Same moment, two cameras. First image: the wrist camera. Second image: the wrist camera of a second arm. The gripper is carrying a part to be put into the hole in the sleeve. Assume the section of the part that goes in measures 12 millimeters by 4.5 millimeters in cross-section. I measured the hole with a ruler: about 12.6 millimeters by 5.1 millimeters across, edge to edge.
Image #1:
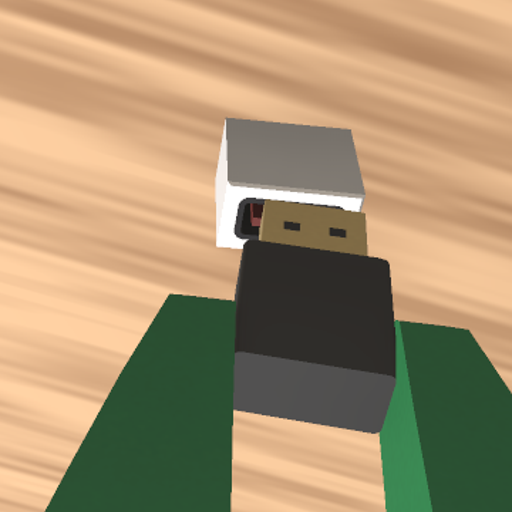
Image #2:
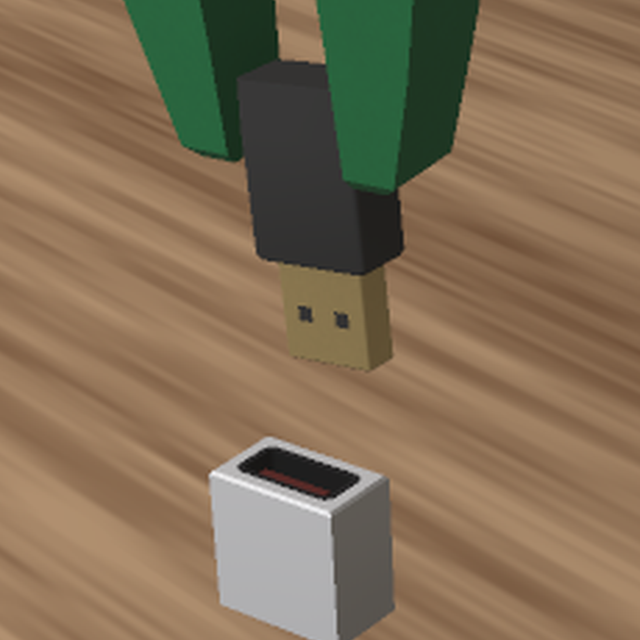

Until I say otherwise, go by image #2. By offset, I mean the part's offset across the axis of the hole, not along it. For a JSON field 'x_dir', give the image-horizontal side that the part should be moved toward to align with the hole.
left
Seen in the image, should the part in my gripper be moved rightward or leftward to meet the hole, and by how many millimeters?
Leftward, 5.7 mm
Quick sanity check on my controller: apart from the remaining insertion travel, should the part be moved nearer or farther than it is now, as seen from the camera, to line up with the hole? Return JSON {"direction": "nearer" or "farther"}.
{"direction": "nearer"}
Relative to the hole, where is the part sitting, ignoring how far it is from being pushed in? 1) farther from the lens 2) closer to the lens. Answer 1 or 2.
1
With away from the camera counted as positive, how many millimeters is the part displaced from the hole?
5.8 mm
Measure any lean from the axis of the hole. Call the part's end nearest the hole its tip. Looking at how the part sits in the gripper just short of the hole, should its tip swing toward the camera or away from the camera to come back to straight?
Its tip should swing 5° away from the camera.
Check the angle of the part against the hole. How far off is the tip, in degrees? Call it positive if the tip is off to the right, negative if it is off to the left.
+3°
